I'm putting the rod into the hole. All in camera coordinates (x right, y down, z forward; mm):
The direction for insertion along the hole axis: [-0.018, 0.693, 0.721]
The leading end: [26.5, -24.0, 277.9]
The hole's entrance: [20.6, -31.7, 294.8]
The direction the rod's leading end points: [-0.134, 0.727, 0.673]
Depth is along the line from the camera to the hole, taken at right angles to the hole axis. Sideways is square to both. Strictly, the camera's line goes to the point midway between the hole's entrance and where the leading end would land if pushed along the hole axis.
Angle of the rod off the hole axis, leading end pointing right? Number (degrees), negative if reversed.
-6
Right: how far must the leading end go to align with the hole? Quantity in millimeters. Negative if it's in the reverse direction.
-7.8
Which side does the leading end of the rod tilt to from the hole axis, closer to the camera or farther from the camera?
closer
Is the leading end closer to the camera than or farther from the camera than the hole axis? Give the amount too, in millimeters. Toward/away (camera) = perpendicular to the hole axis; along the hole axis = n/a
closer, 16.4 mm
